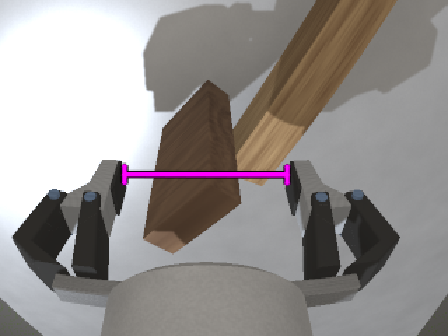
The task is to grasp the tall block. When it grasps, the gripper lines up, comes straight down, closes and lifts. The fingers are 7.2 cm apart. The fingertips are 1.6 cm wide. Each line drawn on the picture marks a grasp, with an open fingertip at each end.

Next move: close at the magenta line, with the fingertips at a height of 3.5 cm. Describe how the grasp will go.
It's held firmly, and lifts cleanly.
